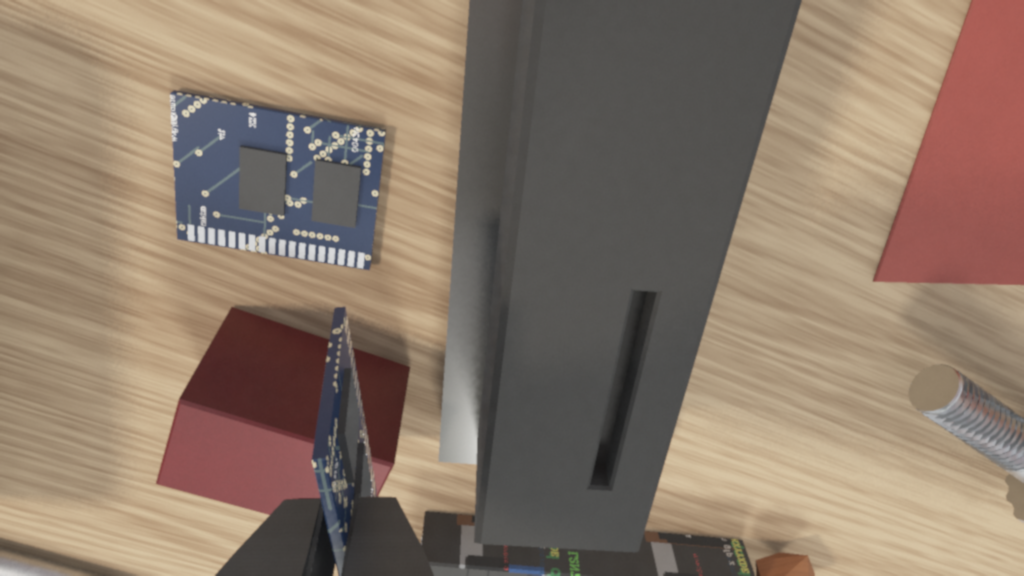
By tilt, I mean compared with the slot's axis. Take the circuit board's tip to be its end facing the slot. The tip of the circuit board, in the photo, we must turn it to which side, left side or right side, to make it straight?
right
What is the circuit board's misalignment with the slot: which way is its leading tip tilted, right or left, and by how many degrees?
Left, 6 degrees
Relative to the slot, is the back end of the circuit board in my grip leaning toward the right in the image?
Yes
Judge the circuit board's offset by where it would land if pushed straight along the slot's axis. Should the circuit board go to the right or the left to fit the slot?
It should go to the right.
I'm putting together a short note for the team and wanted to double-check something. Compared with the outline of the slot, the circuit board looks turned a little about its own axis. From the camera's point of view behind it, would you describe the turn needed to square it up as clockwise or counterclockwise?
Clockwise
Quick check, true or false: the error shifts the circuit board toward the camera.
False
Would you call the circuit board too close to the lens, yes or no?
No
